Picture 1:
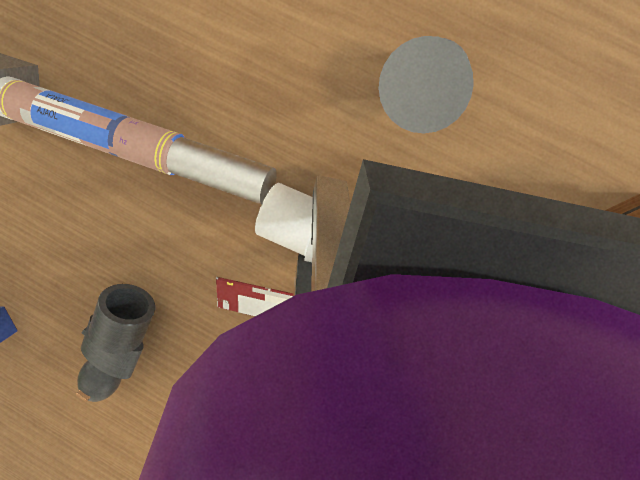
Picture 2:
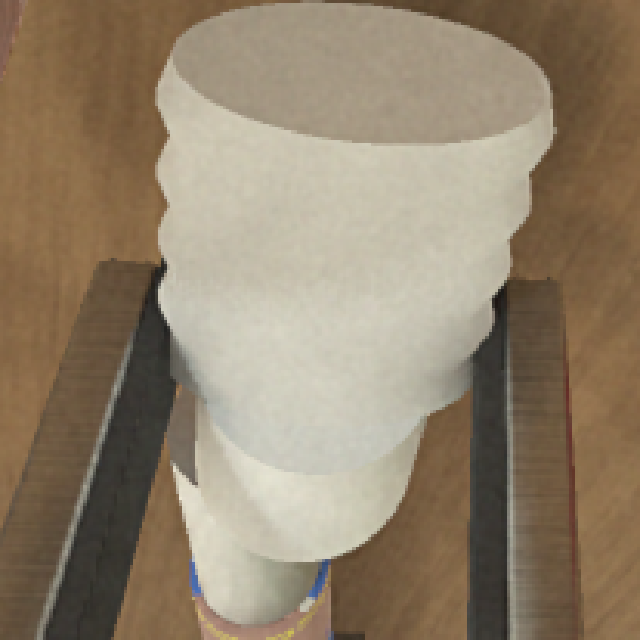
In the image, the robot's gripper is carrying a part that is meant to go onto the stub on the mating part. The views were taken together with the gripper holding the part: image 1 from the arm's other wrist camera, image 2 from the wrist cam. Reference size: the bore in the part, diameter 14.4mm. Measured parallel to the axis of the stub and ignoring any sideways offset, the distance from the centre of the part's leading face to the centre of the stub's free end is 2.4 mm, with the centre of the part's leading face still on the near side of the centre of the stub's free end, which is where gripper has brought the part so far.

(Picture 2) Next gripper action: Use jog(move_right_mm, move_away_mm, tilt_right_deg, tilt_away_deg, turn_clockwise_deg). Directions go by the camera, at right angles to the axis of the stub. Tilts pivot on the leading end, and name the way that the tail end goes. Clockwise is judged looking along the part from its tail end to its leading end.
jog(-5.5, 4.9, -5, 0, 0)
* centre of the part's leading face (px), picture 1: (267, 208)
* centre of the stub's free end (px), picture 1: (268, 186)
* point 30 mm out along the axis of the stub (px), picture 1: (349, 214)
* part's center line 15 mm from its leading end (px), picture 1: (307, 225)
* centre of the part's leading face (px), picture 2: (305, 451)
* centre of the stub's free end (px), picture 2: (241, 422)
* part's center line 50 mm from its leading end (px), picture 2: (356, 130)
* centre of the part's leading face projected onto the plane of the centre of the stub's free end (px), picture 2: (306, 462)
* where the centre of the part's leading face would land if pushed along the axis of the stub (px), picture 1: (261, 206)
